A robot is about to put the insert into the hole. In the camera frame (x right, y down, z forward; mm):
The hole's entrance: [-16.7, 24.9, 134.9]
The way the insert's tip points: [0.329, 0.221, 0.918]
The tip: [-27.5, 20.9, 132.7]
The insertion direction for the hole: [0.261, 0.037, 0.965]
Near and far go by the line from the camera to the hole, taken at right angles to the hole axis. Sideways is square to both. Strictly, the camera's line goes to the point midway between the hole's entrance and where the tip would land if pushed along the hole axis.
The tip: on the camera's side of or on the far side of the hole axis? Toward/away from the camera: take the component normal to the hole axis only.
Far side

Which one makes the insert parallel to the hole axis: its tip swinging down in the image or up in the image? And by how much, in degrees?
Up, 12°

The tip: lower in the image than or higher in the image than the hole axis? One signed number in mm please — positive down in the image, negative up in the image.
-6.6

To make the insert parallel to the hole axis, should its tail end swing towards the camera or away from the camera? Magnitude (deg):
Towards, 1°
